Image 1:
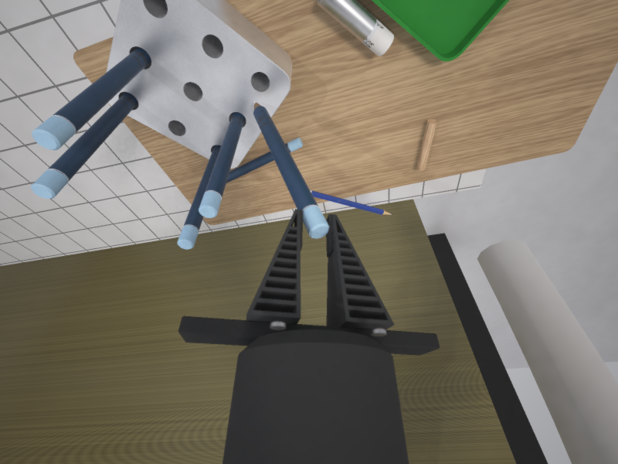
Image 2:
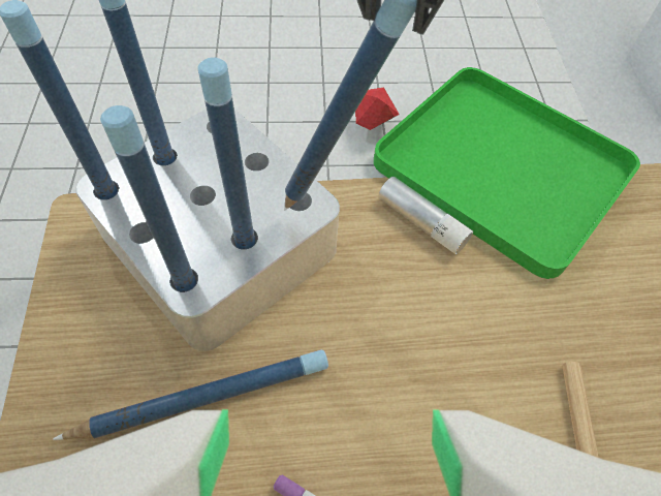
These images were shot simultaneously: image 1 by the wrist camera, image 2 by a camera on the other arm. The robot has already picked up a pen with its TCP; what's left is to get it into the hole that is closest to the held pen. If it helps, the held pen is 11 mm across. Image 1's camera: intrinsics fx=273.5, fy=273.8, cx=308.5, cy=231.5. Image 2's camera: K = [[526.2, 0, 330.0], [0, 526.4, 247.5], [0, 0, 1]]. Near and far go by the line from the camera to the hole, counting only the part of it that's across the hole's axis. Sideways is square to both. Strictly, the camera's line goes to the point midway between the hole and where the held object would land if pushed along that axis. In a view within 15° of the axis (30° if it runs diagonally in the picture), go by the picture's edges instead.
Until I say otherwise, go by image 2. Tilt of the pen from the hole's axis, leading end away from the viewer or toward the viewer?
Away
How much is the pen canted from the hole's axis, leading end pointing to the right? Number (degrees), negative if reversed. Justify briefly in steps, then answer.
Leading end at (284, 210)
50 mm back along its center line: (313, 158)
If it were straight, that would be at (280, 147)
The difference has a component of 32.4 px to the right
At about 2.09 px/mm, that's 32.4 / 2.09 = 15.5 mm
Its back end leans asin(15.5 / 50) = 18° that way, so its leading end points to the left
So: -18
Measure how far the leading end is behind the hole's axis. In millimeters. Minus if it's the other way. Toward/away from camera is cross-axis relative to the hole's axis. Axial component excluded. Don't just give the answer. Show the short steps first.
Image 2: leading end at (284, 210), hole at (299, 200)
Image 1: leading end at (254, 101), hole at (260, 82)
Let g be the gap along the axis, d the offset away from image 2's camera, and s the offset to the right in image 2
s ≈ -8.4 mm
In image 2 it looks -5.0 mm out along the axis: 0.61 g + 0.79 d + 0.02 s = -5.0
In image 1 it looks 15.1 mm out along the axis: 0.37 g - 0.75 d - 0.55 s = 15.1
Solving: g = 6.2 mm, d = -10.9 mm
So: -10.9
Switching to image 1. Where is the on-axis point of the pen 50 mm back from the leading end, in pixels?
(270, 133)
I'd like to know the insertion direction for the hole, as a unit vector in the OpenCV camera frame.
[-0.01, -0.75, 0.66]
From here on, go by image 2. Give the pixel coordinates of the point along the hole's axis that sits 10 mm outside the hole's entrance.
(298, 189)
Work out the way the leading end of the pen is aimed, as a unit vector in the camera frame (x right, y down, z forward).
[-0.35, 0.43, 0.83]
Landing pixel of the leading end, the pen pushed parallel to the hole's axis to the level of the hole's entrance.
(285, 216)
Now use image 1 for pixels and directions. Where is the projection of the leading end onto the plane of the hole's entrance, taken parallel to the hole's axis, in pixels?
(255, 98)
